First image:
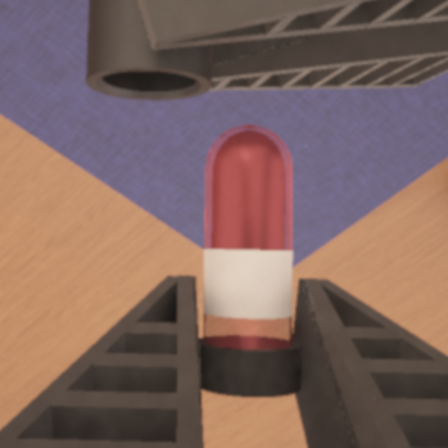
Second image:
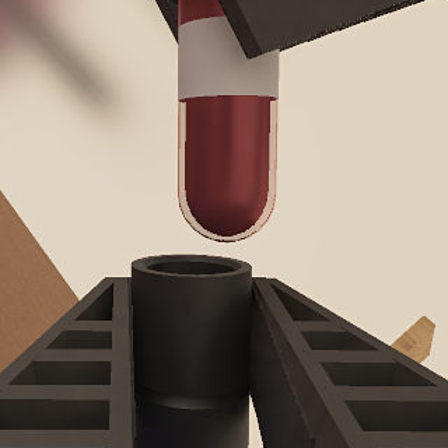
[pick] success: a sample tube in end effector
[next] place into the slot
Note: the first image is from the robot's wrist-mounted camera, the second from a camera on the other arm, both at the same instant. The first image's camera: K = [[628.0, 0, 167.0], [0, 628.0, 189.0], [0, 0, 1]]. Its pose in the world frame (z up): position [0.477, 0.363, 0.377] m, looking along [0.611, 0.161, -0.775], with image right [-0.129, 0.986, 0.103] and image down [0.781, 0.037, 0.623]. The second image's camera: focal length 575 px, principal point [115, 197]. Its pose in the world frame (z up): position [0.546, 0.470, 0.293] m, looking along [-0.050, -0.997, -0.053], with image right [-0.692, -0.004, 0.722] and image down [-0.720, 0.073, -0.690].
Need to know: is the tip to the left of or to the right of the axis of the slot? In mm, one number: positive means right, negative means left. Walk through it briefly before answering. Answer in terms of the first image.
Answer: Tip at [249, 126], slot at [149, 85]
Gap along the axis ≈ 6.2 mm
Pushed straight in, it lands at [249, 87]
Its miss has a component of 100.5 px right
Scale that way ≈ 6.33 px/mm
Offset = 100.5 / 6.33 = 15.9 mm
Answer: +15.9
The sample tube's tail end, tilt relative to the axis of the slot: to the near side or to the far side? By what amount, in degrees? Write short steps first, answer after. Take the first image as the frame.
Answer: Tip at [249, 126]
30 mm back along its center line: [247, 320]
If it were straight, that would be at [247, 320]
The difference has a component of 0.0 px to the far side
At about 0.9 px/mm, that's 0.0 / 0.9 = 0.0 mm
Its tail end leans asin(0.0 / 30) = 0° that way
Answer: 0°
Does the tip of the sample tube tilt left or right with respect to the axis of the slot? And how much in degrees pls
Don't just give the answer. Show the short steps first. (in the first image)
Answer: Tip at [249, 126]
30 mm back along its center line: [247, 320]
If it were straight, that would be at [247, 320]
The difference has a component of 0.2 px right
At about 6.59 px/mm, that's 0.2 / 6.59 = 0.0 mm
Its tail end leans asin(0.0 / 30) = 0° that way
Answer: 0°
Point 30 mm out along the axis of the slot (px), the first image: [144, 276]
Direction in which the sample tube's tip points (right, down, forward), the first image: [0.02, -1.00, 0.09]
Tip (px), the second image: [225, 241]
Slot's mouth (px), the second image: [190, 264]
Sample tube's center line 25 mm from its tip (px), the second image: [227, 57]
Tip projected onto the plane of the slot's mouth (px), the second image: [224, 285]
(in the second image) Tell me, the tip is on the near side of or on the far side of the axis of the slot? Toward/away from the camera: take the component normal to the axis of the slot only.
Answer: Near side
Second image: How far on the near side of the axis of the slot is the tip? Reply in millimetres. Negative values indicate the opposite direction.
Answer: +15.0
